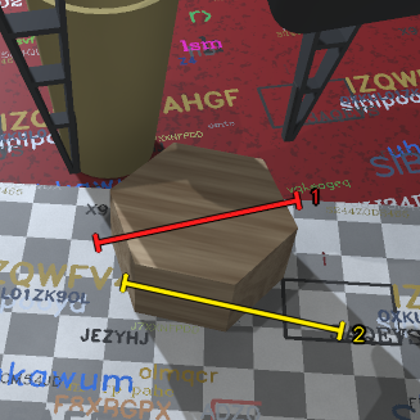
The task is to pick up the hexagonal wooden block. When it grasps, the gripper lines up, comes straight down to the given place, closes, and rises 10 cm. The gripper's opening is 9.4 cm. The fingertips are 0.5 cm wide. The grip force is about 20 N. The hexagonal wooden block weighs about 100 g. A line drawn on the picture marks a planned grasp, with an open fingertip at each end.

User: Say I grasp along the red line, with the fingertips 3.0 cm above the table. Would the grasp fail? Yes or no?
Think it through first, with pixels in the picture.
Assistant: Open fingertips: [97, 243] and [297, 200]
Way in: clear.
The fingers overlap it by 0.7 cm from their tips.
Width at the pads: 7.2 cm
Once gripped, the pads press on it head-on.
Weight: about 100 g
Center of mass: [199, 235], 0.2 cm horizontally from the middle of where it's gripped
The pads can hold that.
Answer: No
